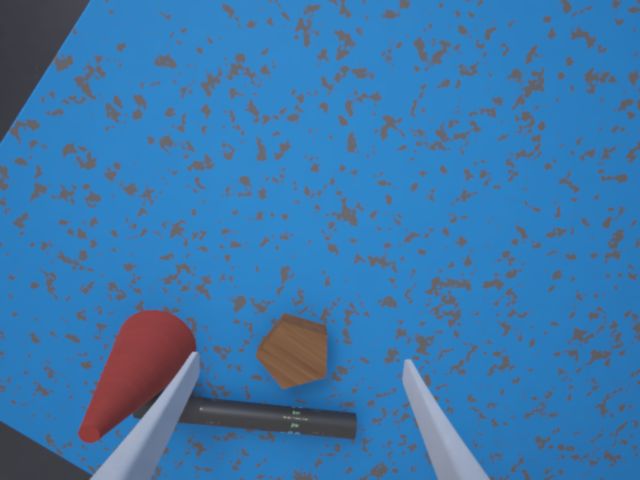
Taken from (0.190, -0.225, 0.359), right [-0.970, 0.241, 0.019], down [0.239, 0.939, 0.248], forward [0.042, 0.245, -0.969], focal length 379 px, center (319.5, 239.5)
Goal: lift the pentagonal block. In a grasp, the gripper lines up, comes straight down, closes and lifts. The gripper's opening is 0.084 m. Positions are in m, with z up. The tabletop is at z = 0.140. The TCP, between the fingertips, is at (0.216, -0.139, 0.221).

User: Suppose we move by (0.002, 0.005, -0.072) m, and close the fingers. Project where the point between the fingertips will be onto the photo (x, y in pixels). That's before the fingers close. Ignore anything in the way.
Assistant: (304, 305)

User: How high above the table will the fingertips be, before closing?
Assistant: 0.009 m

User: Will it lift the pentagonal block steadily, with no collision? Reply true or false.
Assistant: false
